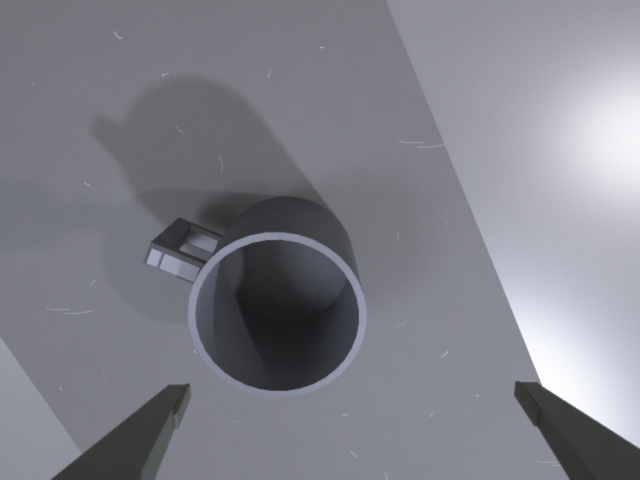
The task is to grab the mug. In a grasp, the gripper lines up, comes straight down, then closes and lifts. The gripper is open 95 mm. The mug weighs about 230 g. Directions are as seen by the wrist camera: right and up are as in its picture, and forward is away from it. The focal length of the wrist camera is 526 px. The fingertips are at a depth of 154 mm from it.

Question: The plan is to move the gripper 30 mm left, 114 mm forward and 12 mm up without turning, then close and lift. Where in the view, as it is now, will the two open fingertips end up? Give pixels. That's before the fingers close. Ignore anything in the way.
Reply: [186, 303] and [373, 302]

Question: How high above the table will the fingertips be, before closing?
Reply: 69 mm

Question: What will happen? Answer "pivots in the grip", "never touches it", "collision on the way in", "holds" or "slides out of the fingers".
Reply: holds
